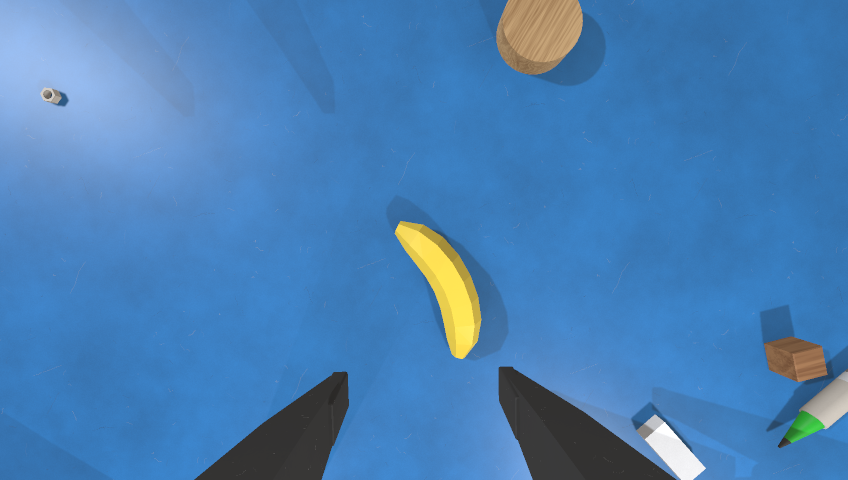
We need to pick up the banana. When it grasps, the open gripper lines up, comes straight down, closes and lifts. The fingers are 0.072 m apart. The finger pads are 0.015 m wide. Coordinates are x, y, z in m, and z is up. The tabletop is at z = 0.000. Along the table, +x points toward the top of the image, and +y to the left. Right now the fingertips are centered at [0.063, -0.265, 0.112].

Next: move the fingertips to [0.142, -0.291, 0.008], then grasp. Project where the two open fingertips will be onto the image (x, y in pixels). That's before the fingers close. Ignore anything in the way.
[409, 222] and [503, 220]

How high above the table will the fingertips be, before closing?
0.008 m

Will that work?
No

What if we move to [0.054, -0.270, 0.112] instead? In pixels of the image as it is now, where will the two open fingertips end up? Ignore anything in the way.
[358, 407] and [507, 402]

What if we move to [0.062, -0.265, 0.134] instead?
[338, 415] and [509, 409]

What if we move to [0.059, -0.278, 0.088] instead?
[380, 373] and [510, 369]

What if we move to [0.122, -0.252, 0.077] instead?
[336, 258] and [462, 254]
